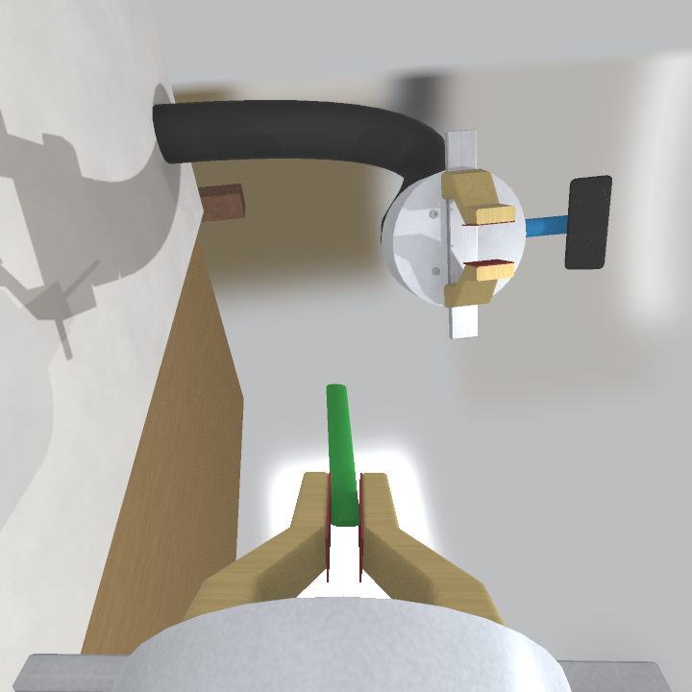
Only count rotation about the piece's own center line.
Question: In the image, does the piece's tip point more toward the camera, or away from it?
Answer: Away
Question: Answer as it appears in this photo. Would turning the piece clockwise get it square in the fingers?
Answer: No
